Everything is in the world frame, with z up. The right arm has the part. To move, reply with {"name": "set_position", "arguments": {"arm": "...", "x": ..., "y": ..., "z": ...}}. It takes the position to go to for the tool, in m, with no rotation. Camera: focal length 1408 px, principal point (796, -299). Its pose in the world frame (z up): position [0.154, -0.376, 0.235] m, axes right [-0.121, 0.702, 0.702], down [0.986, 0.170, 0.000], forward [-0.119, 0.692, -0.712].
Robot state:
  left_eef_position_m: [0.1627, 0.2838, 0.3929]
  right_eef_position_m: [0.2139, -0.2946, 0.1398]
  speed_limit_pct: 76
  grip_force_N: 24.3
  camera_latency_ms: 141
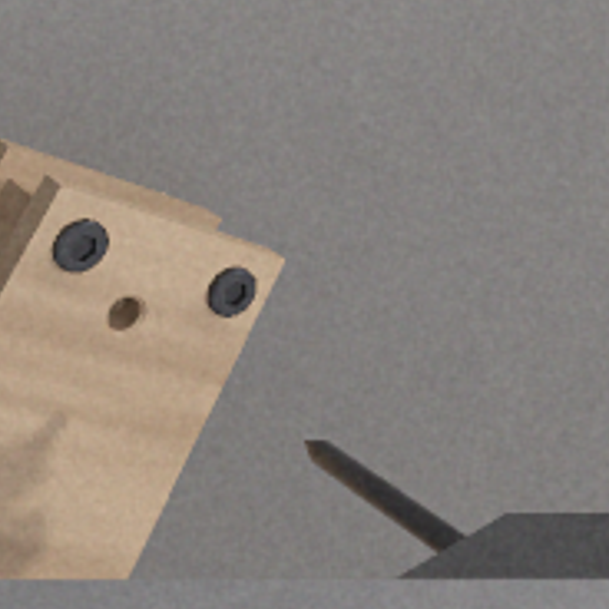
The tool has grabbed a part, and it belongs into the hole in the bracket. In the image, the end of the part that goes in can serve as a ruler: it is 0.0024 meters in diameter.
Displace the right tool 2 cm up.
{"name": "set_position", "arguments": {"arm": "right", "x": 0.2139, "y": -0.2946, "z": 0.1598}}
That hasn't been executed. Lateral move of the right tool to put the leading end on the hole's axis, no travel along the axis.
{"name": "set_position", "arguments": {"arm": "right", "x": 0.2143, "y": -0.2970, "z": 0.1398}}
